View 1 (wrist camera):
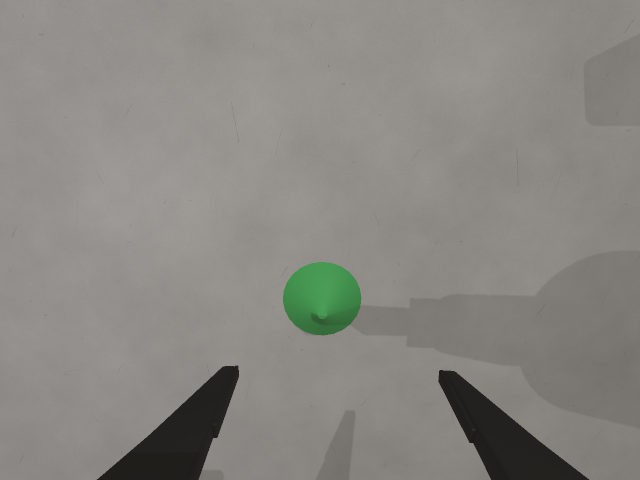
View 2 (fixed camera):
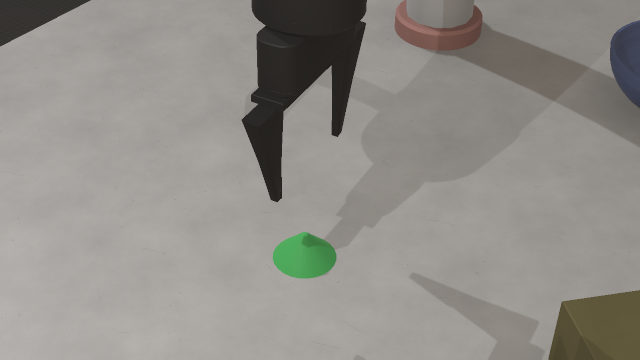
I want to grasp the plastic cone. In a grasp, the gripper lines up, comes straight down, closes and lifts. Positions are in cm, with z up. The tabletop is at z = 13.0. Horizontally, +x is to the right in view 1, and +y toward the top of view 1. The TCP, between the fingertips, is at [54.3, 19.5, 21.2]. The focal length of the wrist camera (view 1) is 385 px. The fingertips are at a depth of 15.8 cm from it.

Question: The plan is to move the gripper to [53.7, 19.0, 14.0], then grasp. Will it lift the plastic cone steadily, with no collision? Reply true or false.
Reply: false

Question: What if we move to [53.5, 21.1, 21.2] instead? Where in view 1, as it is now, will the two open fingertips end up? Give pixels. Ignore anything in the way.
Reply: [218, 335] and [422, 340]

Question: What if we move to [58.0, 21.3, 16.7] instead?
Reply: [326, 289] and [486, 293]

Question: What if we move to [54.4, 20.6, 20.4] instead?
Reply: [243, 338] and [437, 342]

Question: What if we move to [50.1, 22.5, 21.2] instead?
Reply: [127, 302] and [336, 307]

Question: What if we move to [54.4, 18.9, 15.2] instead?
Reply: [263, 320] and [408, 323]

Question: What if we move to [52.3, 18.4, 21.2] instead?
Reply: [192, 394] and [388, 398]

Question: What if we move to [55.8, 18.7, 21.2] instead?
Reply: [276, 389] and [473, 393]

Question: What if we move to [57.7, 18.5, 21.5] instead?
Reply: [321, 397] and [521, 401]
